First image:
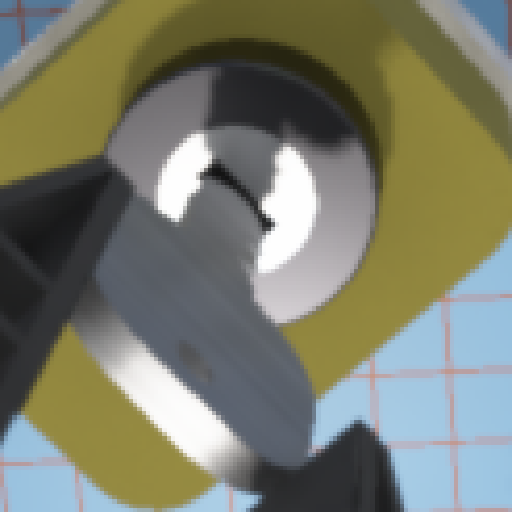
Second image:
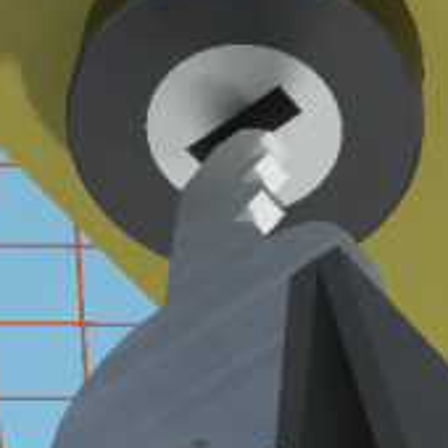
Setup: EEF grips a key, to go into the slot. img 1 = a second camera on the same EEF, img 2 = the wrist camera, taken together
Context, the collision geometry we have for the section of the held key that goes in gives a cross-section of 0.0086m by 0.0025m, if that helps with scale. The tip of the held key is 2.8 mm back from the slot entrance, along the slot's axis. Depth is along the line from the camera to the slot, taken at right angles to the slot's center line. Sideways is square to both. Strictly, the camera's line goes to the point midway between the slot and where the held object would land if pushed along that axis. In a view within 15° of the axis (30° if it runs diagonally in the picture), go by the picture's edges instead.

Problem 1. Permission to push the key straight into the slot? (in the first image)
Yes. It's lined up and straight, so guide it straight in.
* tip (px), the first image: [233, 208]
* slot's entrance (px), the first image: [236, 200]
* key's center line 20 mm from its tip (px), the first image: [207, 286]
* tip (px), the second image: [240, 149]
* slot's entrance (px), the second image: [244, 129]
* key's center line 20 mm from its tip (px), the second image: [222, 304]
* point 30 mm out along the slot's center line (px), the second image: [213, 370]
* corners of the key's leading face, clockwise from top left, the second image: [216, 147], [243, 128], [264, 151], [237, 169]
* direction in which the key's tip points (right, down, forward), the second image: [-0.01, -0.45, 0.89]
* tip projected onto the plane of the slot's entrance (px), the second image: [242, 130]
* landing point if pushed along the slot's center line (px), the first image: [236, 199]
